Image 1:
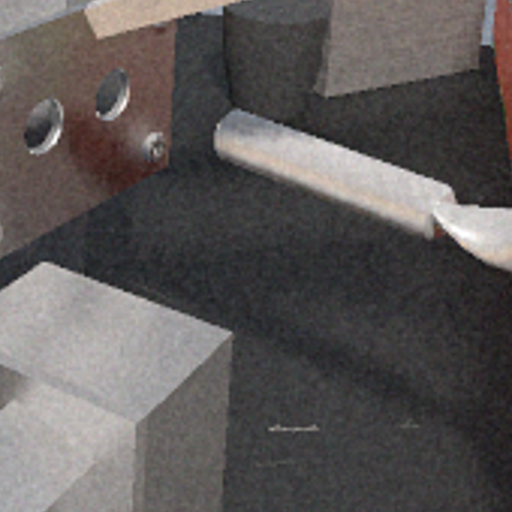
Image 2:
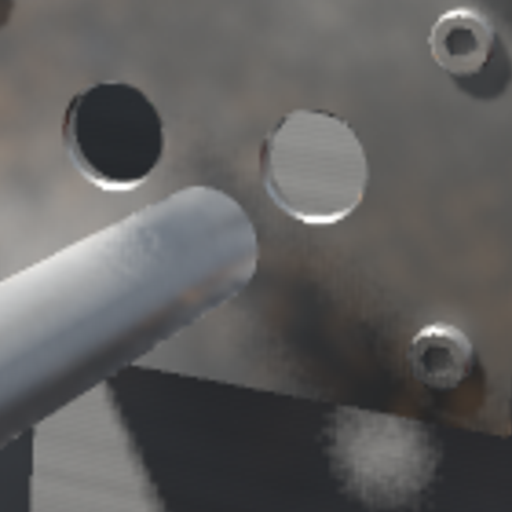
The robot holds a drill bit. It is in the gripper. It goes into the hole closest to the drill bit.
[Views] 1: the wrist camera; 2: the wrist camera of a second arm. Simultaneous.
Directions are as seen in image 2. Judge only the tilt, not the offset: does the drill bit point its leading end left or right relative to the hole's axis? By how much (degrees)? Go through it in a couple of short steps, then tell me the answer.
Leading end at (208, 241)
20 mm back along its center line: (63, 326)
If it were straight, that would be at (82, 331)
The difference has a component of 19.8 px left
At about 15.52 px/mm, that's 19.8 / 15.52 = 1.3 mm
Its back end leans asin(1.3 / 20) = 4° that way, so its leading end points right
Answer: 4 degrees right
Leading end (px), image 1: (227, 133)
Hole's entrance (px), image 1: (113, 94)
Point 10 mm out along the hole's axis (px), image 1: (162, 111)
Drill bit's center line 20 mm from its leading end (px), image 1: (338, 175)
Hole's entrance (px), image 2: (313, 166)
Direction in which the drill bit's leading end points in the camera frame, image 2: [0.40, -0.09, 0.91]
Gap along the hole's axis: 22.2 mm
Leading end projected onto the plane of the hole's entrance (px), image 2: (315, 166)
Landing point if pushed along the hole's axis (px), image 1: (113, 94)
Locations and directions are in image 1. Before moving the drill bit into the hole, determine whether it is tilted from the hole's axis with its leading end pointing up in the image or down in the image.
Up
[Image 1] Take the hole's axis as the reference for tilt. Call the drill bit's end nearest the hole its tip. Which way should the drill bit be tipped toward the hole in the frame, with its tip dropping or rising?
dropping
